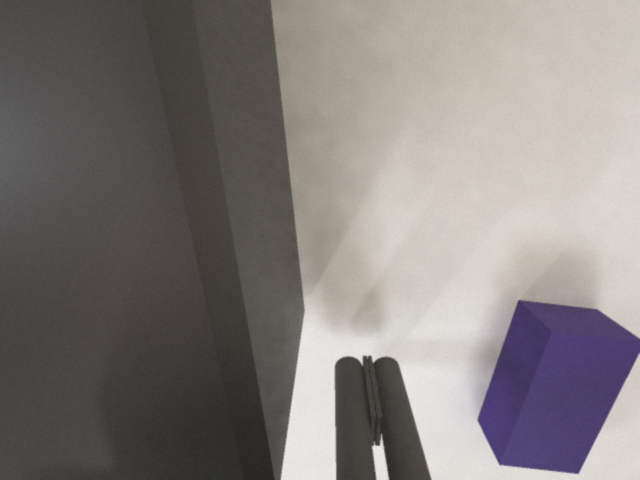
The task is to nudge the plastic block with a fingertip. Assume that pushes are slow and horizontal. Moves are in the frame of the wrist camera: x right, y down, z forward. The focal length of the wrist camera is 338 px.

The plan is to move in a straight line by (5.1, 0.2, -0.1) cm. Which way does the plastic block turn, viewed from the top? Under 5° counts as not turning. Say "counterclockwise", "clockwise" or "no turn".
clockwise

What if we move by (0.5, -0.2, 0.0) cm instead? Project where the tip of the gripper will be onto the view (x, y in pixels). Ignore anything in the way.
(383, 361)
